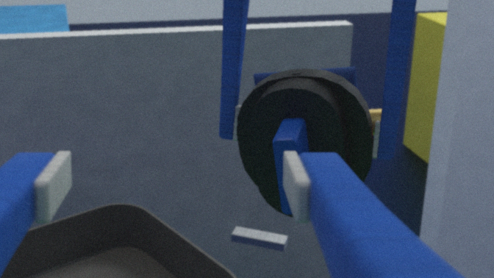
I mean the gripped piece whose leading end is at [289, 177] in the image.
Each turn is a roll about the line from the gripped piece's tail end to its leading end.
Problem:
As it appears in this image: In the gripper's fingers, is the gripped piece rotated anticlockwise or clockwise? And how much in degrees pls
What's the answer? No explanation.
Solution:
anticlockwise, 10.0°

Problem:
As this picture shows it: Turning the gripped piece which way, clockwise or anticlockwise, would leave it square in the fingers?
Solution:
clockwise
